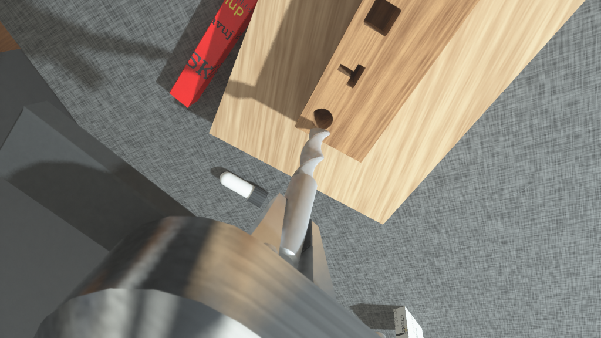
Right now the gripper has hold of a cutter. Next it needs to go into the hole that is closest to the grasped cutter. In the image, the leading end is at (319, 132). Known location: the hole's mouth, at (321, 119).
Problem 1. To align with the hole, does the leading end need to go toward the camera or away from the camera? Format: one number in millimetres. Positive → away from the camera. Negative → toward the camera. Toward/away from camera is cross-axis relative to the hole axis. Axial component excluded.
-5.7
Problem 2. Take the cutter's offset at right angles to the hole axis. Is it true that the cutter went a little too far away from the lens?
Yes
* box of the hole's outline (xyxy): [311, 108, 332, 129]
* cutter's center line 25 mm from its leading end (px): (314, 150)
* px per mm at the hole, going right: 1.6
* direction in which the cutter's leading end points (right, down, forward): [0.18, -0.50, 0.85]
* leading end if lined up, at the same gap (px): (320, 123)
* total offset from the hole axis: 5.8 mm
